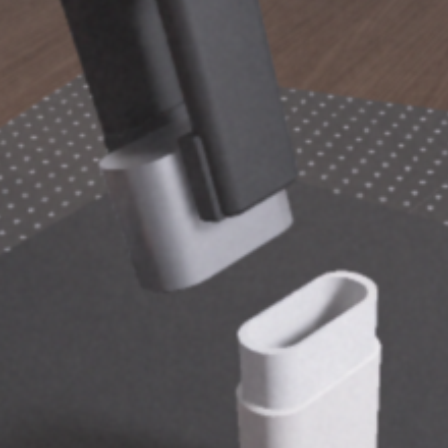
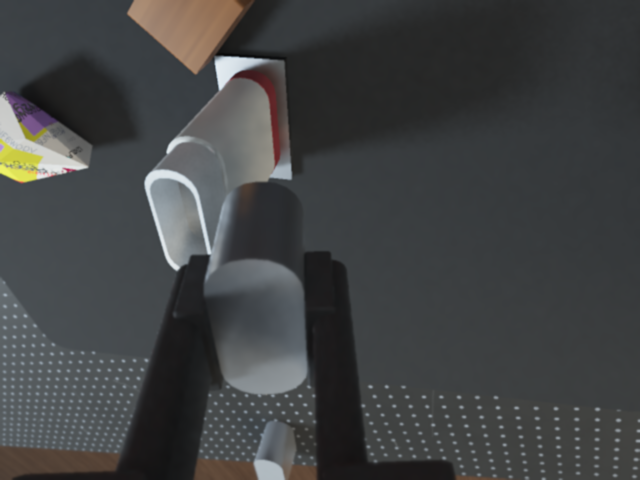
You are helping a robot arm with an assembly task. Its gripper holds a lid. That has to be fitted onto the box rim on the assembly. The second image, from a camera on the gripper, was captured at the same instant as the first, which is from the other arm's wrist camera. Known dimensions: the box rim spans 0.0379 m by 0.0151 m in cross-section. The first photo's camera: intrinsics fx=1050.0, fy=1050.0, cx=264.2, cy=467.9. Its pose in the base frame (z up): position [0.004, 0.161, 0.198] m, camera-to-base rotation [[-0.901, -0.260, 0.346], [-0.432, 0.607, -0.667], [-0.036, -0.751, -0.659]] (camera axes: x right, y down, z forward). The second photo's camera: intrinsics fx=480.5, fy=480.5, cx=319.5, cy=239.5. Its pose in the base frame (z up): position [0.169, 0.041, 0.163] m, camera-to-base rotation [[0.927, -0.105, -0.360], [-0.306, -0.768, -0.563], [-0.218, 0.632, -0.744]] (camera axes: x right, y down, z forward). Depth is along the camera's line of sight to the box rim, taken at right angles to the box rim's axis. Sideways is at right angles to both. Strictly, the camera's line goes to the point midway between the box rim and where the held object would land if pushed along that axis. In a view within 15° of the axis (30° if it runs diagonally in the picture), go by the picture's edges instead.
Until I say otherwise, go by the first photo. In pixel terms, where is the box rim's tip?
(309, 310)
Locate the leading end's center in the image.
(217, 251)
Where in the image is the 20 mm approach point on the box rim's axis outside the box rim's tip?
(308, 230)
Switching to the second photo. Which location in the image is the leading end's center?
(267, 251)
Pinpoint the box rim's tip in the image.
(181, 228)
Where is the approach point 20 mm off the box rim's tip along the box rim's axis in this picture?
(146, 277)
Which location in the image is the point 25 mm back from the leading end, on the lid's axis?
(260, 324)
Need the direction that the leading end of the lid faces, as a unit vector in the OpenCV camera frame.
[-0.03, -0.62, 0.79]
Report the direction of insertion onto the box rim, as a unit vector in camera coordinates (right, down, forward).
[0.22, -0.63, 0.74]
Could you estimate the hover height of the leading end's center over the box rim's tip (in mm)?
6 mm
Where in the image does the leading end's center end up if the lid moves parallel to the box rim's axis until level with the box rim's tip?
(273, 237)
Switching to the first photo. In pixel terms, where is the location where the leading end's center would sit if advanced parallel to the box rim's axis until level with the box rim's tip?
(219, 272)
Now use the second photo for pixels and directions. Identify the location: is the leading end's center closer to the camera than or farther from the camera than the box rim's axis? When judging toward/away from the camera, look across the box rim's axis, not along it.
closer
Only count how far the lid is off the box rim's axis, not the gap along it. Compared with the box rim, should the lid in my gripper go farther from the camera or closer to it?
It should go farther from the camera.
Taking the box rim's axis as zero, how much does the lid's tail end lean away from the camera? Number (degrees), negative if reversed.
-9
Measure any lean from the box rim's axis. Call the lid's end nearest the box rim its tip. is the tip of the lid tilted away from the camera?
yes
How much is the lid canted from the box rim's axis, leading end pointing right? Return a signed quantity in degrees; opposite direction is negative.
-11
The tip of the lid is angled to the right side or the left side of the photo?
It is angled to the left side.
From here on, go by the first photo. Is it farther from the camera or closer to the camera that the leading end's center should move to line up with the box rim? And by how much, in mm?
closer, 18 mm
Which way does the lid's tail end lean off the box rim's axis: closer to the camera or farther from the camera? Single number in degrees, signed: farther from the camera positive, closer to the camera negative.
9
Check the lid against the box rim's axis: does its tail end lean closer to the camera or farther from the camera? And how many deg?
farther, 9°
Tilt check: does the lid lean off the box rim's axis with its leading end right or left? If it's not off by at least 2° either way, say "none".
right
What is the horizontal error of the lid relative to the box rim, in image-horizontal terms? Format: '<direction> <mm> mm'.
left 20 mm
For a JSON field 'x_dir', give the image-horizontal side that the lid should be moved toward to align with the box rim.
right
